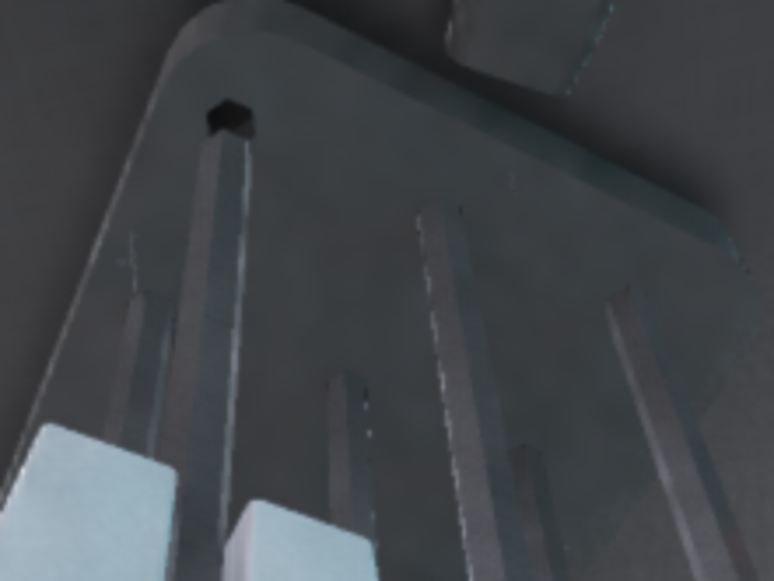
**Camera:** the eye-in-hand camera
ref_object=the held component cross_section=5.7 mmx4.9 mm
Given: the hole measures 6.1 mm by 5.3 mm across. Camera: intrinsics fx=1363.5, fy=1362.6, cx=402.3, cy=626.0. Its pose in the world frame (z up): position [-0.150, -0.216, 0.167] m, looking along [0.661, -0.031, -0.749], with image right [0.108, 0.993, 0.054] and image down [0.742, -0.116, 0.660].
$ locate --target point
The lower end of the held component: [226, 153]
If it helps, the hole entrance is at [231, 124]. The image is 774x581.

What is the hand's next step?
It's lined up and straight, so push it straight in.

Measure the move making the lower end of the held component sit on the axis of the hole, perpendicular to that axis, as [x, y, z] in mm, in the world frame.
[0.0, 0.1, 0.0]

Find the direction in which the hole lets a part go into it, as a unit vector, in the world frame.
[0.00, 0.00, -1.00]

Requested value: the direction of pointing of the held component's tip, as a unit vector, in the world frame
[-0.01, 0.00, -1.00]
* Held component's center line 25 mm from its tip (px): [216, 260]
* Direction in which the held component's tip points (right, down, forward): [-0.06, -0.66, 0.75]
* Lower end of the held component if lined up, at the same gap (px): [227, 153]
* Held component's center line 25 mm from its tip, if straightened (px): [215, 259]
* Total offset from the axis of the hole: 0.1 mm
